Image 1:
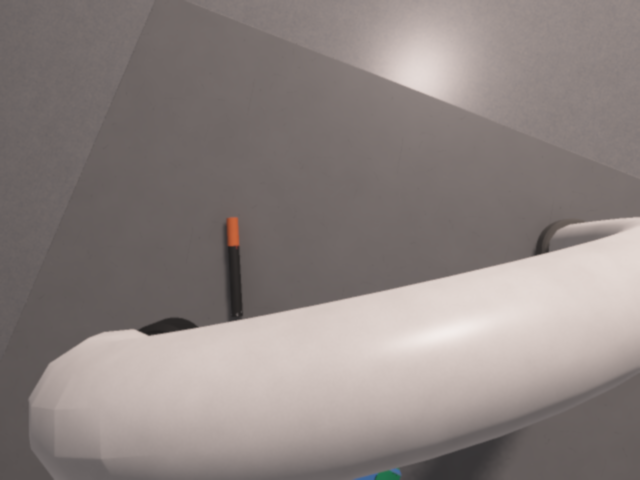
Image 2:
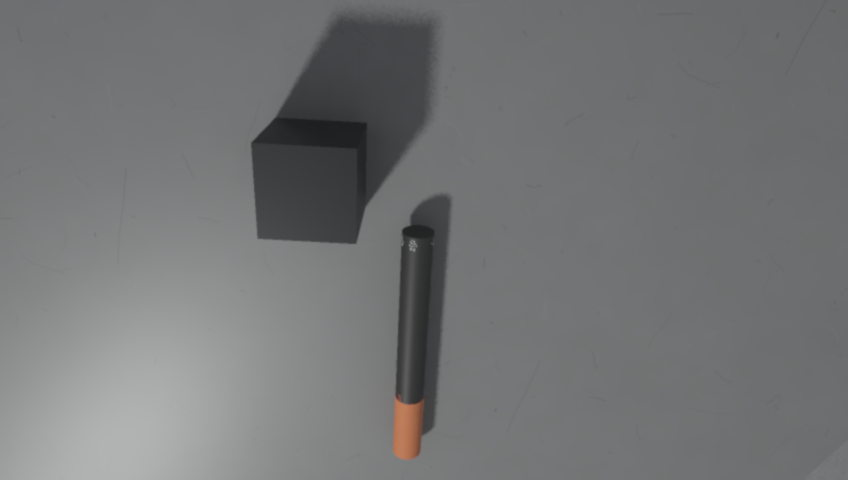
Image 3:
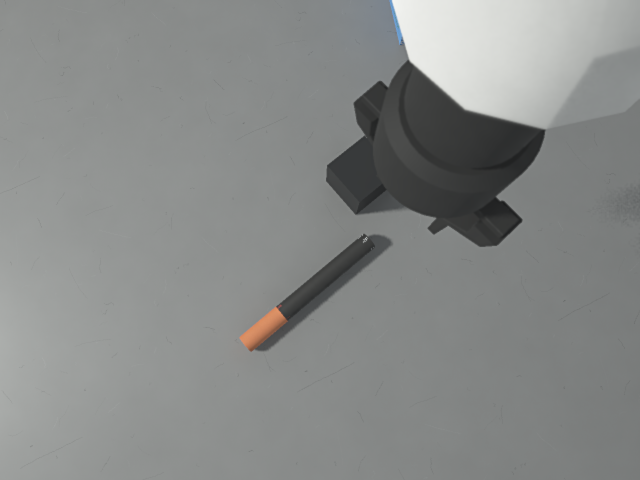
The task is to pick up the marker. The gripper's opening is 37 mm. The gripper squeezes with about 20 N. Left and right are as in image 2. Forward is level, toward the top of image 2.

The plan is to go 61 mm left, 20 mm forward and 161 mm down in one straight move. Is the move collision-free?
No.
